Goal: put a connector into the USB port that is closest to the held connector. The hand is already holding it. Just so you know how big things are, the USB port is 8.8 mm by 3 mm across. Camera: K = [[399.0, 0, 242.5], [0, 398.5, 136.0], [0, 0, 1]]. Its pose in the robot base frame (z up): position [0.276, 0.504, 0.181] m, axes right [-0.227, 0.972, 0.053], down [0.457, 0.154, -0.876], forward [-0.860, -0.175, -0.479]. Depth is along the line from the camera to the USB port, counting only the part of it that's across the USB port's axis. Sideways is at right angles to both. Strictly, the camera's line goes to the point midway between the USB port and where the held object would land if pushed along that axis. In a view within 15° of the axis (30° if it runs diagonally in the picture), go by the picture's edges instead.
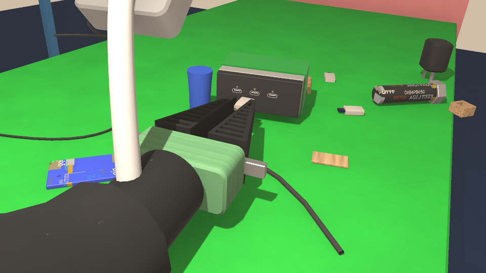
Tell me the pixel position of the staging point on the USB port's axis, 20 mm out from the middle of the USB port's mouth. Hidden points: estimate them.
[250, 100]

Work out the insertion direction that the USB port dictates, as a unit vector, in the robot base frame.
[-1.00, 0.00, 0.00]

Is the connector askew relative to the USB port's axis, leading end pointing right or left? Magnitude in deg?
right, 7°

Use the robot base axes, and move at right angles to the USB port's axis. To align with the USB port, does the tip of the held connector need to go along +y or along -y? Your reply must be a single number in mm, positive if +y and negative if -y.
+0.5

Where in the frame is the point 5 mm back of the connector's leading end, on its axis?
[248, 99]

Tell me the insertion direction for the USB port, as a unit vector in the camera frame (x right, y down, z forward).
[0.23, -0.46, 0.86]

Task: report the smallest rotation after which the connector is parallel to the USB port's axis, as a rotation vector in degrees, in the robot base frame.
[0, 0, 8]

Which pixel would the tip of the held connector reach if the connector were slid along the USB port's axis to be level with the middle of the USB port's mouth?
[254, 92]

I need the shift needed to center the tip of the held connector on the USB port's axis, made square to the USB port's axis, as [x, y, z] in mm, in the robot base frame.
[0.0, 0.5, -1.0]

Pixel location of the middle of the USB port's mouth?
[254, 93]

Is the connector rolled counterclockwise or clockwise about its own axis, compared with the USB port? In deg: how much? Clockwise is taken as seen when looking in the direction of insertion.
Can't tell exactly from this view: probably between 21° clockwise and 9° counterclockwise. A closer look or another angle would help.

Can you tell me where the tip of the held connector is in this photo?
[250, 98]

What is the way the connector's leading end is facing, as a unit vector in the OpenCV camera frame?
[0.35, -0.43, 0.83]
